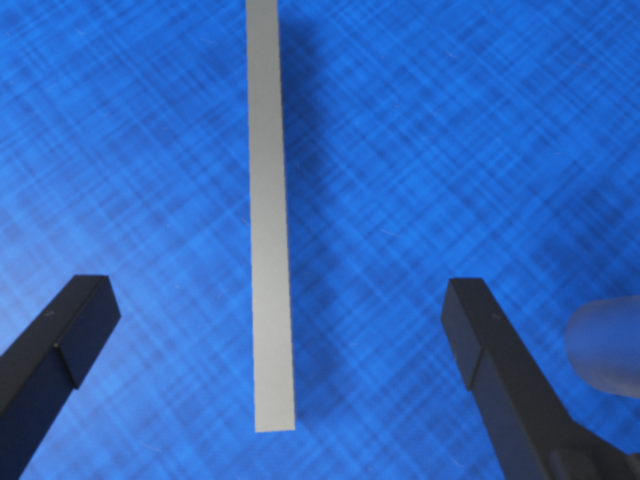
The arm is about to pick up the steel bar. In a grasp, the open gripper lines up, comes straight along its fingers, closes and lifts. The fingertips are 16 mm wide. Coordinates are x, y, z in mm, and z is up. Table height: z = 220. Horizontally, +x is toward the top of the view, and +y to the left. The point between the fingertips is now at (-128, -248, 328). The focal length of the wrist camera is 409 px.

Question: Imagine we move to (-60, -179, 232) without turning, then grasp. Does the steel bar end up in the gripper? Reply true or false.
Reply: false

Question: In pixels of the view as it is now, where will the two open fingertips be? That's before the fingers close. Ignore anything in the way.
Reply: (86, 191) and (262, 193)

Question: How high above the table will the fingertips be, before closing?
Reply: 12 mm
